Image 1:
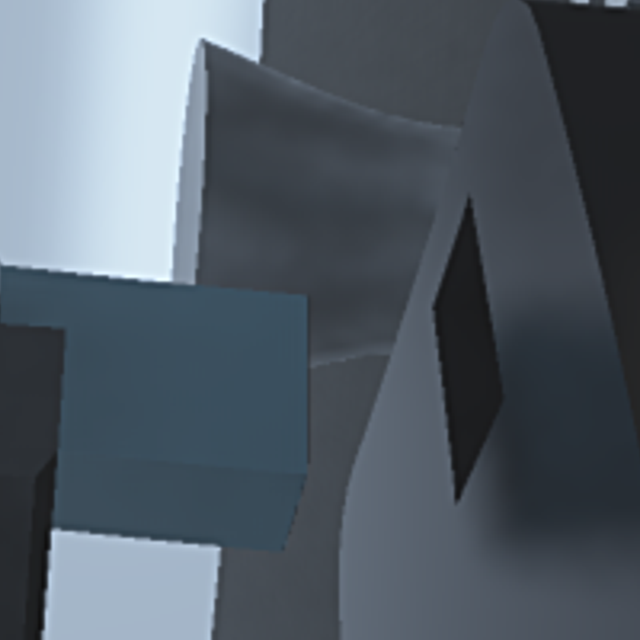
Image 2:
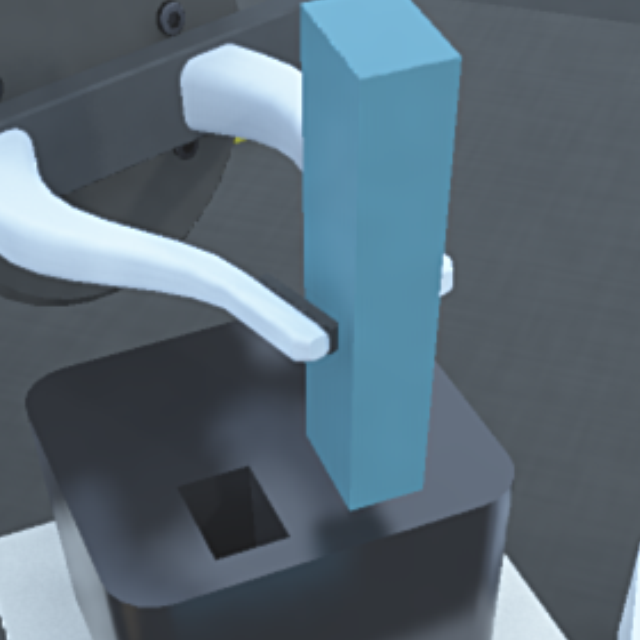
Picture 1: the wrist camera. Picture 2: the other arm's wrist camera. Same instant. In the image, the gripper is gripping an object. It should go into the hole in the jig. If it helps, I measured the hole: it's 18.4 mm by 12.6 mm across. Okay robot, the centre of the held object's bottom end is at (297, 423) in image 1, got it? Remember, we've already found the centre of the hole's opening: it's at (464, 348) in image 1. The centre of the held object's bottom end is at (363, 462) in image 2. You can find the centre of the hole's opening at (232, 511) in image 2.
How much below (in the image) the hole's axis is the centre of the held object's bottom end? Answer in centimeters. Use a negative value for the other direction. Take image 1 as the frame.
0.64
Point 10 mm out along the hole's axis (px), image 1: (326, 340)

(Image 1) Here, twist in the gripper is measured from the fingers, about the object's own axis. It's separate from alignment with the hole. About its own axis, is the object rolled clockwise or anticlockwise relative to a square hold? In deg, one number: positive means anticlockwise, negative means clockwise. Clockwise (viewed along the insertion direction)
-17
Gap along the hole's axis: 0.86 cm
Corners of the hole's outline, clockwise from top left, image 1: (470, 192), (504, 399), (455, 507), (432, 307)

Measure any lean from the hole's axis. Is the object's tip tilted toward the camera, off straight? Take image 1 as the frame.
Yes.

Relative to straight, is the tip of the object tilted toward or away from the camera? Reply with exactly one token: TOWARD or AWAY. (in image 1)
TOWARD
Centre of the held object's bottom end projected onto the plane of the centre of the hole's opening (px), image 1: (398, 429)
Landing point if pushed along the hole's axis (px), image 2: (363, 504)
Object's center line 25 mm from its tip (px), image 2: (368, 323)
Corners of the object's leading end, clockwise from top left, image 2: (306, 435), (376, 416), (422, 490), (349, 511)

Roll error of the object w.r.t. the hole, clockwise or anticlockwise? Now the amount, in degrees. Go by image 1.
1 degree clockwise

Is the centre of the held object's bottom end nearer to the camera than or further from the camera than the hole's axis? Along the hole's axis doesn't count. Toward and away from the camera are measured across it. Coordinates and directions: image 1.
Further

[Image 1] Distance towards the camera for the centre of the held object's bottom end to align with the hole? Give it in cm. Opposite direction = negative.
1.99

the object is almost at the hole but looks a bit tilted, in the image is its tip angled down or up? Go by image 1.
its tip is angled down.

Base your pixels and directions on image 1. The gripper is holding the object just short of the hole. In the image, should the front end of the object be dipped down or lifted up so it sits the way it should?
up
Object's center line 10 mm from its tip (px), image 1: (176, 412)
